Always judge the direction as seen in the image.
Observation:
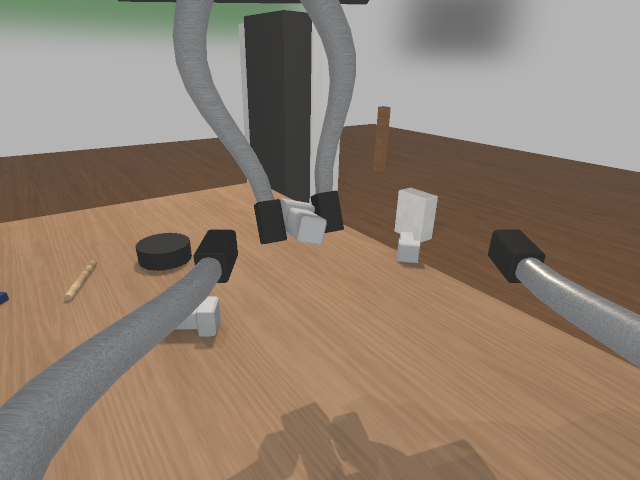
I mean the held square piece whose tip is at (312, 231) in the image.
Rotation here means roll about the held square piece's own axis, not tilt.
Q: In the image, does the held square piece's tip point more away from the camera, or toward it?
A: toward
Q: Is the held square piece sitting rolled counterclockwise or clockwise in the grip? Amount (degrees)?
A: clockwise, 18°
